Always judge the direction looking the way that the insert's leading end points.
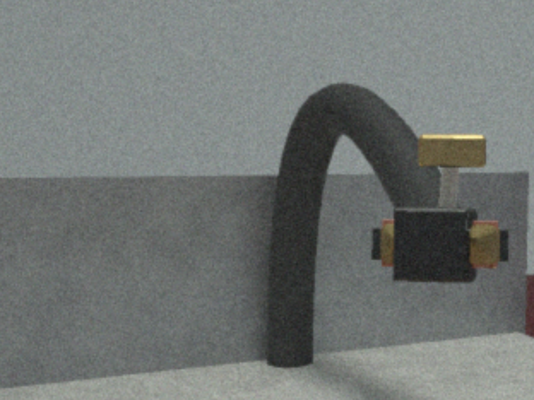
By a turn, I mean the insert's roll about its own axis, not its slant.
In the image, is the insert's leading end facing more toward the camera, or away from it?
Toward
